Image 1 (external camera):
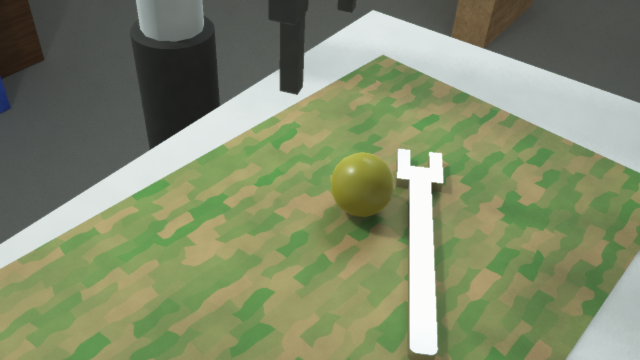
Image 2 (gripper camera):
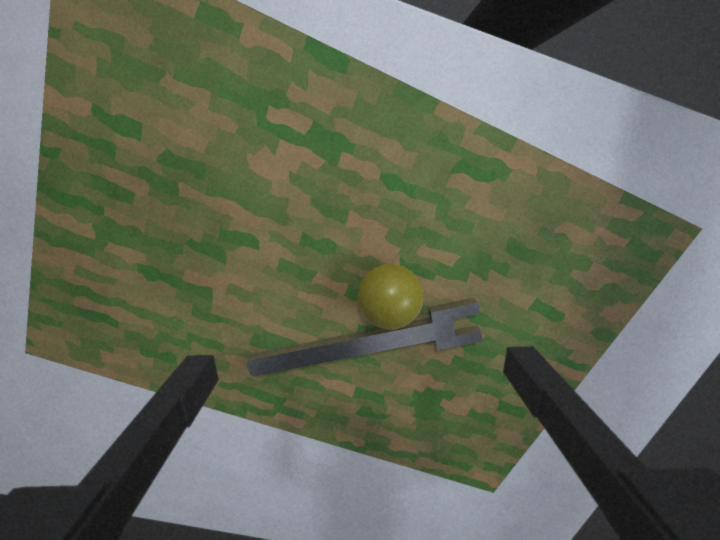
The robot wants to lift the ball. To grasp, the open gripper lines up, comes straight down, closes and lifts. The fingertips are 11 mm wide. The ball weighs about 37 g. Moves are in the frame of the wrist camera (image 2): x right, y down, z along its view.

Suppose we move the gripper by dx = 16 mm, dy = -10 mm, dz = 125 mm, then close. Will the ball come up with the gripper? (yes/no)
yes

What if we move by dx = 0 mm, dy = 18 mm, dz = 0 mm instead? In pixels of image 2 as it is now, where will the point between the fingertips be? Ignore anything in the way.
[360, 413]

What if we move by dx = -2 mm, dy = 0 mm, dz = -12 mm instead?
[355, 375]
